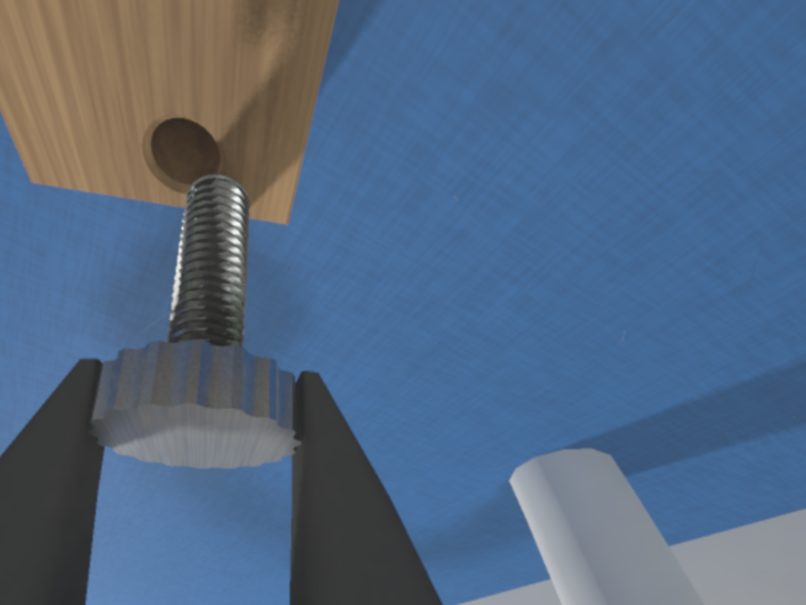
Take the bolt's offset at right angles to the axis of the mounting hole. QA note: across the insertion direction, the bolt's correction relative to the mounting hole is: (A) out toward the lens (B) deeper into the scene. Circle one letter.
A
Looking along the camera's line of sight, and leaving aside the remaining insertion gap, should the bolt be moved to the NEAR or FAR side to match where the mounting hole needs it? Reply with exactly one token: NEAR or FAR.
NEAR
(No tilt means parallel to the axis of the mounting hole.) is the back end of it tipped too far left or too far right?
right
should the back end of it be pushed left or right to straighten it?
left
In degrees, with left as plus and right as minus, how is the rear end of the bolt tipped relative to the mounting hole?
-5°
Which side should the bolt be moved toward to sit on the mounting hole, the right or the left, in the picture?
left
